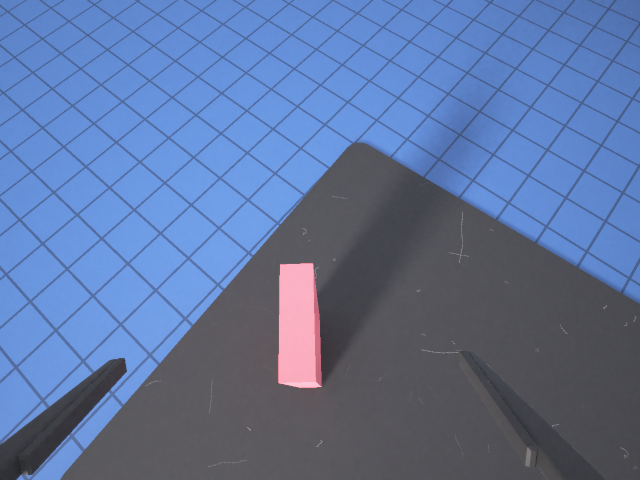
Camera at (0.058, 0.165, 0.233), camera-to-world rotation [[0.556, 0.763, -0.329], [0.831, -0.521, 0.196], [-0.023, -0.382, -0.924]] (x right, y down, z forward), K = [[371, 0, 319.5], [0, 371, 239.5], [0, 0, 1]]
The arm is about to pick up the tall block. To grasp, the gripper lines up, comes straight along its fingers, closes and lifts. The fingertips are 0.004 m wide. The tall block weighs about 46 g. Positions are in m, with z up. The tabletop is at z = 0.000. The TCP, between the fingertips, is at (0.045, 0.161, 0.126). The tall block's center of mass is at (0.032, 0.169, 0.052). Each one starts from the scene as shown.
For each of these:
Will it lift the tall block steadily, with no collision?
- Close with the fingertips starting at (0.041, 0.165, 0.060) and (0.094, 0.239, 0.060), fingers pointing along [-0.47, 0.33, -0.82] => No
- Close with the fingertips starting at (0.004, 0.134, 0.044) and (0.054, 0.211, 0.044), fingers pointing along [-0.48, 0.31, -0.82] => Yes
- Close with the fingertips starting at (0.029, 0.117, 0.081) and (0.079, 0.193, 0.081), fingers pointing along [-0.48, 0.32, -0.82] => No
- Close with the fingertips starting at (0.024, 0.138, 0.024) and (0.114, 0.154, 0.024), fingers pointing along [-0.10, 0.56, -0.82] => No
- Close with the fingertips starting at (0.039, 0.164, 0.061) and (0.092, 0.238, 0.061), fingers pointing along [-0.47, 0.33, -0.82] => No
